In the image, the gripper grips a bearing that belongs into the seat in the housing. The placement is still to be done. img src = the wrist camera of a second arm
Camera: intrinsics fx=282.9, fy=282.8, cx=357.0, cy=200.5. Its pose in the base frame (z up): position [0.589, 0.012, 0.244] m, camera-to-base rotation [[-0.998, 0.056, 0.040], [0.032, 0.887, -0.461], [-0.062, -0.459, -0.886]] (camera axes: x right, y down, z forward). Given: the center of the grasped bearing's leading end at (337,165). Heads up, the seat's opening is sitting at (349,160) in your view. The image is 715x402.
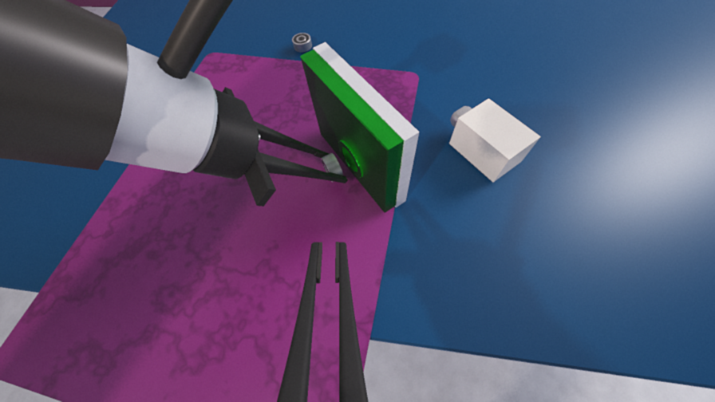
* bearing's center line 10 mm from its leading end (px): (328,169)
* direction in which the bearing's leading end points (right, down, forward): [0.88, -0.44, 0.16]
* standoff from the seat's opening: 11.7 mm
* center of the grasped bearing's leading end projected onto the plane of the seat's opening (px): (347,159)
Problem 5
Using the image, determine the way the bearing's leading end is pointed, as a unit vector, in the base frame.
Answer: [-0.90, -0.44, 0.01]
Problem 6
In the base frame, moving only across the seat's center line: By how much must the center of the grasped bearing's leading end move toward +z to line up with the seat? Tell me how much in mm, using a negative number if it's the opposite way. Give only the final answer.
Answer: +3.4
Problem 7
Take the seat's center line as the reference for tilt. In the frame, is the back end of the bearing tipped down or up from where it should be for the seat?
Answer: up
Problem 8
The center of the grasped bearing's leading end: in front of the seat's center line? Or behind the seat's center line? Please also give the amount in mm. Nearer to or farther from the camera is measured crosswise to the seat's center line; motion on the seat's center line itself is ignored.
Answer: Hard to tell from this view: probably between 3.0 mm behind and 18.0 mm behind. A closer look or another angle would help.
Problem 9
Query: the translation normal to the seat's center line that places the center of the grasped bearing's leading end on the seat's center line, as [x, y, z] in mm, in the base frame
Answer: [-2.1, 3.4, 3.4]
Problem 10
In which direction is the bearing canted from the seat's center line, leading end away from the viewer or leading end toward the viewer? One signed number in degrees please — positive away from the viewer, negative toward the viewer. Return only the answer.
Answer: -4
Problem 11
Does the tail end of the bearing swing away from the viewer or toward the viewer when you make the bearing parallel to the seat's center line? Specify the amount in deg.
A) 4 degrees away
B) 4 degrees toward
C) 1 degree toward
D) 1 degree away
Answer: B
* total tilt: 6 degrees
